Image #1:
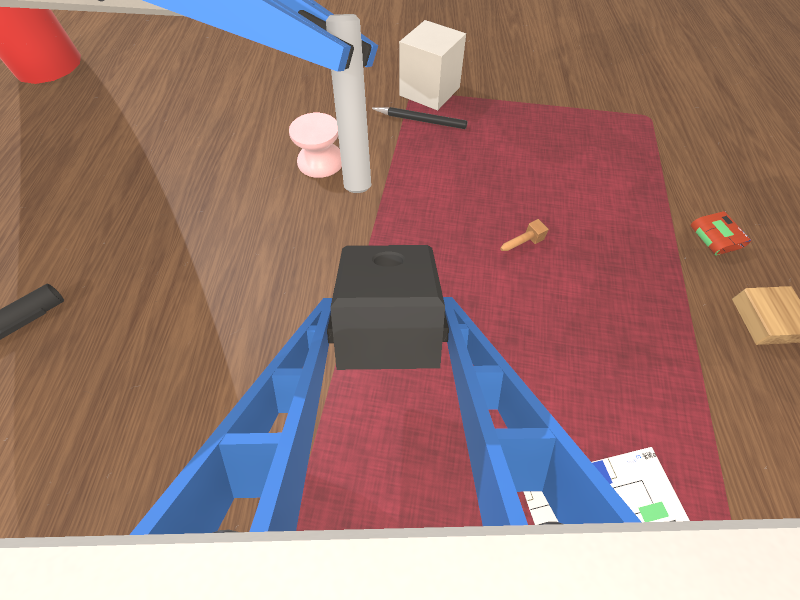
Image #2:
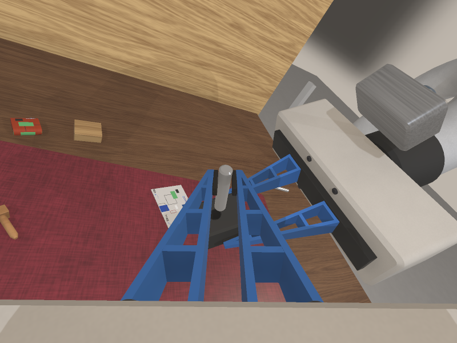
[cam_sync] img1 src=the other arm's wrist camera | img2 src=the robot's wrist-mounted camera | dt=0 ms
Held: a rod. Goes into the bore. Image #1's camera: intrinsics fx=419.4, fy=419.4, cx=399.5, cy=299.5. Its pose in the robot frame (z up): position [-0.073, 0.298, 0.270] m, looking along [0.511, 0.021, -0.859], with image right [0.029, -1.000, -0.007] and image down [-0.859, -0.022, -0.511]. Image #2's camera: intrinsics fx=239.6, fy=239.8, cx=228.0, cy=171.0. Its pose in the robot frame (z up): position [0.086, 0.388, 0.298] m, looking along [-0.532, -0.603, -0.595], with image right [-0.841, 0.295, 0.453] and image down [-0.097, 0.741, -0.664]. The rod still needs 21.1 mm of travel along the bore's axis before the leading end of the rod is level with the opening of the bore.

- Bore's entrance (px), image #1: (388, 258)
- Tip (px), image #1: (358, 189)
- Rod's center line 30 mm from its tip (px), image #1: (346, 57)
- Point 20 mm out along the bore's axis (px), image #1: (388, 191)
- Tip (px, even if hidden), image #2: (219, 207)
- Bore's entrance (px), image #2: (214, 213)
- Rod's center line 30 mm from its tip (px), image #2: (224, 178)
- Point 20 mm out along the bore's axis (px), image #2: (214, 198)
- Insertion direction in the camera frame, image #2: [-0.02, 0.64, 0.77]
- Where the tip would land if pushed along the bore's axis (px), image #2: (220, 222)
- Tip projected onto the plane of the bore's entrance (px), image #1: (361, 261)
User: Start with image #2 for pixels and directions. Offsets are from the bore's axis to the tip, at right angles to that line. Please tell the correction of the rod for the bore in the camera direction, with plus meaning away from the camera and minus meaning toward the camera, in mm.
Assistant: +7.1 mm
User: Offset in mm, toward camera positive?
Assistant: 7.1 mm
